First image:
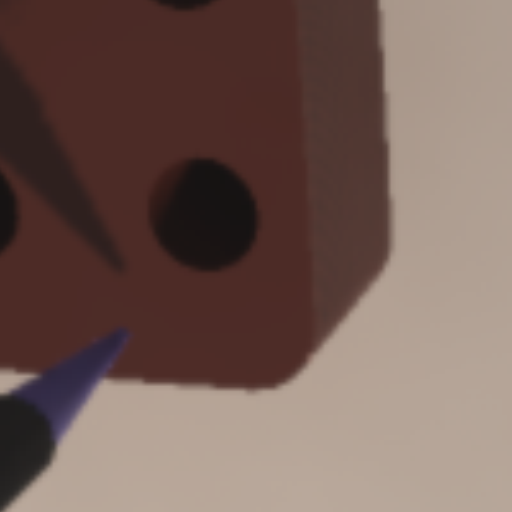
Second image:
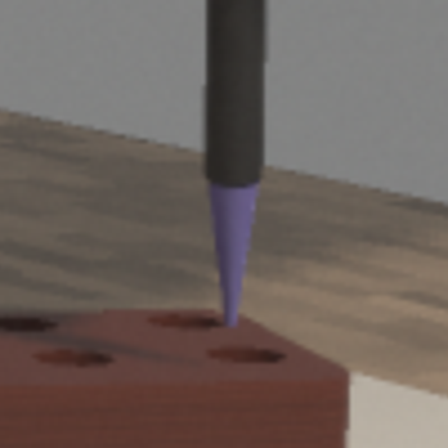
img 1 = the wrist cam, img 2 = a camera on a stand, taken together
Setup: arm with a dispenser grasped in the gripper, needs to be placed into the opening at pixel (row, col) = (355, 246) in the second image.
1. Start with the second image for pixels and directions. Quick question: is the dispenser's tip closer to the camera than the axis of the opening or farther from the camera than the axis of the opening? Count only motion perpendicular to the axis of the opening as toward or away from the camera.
Closer
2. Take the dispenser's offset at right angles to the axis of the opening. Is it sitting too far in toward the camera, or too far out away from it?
Too far in toward the camera
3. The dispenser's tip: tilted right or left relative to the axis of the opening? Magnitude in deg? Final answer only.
Right, 2 degrees
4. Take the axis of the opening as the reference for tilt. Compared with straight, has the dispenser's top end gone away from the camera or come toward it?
Toward
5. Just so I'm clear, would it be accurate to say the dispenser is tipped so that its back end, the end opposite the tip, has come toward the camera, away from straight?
Yes
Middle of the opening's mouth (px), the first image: [202, 214]
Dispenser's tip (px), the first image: [123, 334]
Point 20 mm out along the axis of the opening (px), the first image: [139, 263]
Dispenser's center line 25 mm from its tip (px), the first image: [20, 430]
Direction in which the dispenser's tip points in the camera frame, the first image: [0.57, -0.36, 0.74]
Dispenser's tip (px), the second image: [230, 325]
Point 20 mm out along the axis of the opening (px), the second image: [251, 241]
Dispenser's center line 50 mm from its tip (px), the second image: [235, 38]
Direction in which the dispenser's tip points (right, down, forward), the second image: [-0.01, 0.99, 0.17]
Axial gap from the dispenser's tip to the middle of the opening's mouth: 0.77 cm
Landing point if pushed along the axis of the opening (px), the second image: [227, 370]
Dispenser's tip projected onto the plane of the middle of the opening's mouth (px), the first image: [147, 313]
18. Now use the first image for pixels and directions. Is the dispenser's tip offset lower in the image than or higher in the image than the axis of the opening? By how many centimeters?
Lower, 1.39 cm
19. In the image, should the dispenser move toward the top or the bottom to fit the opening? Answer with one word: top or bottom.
top
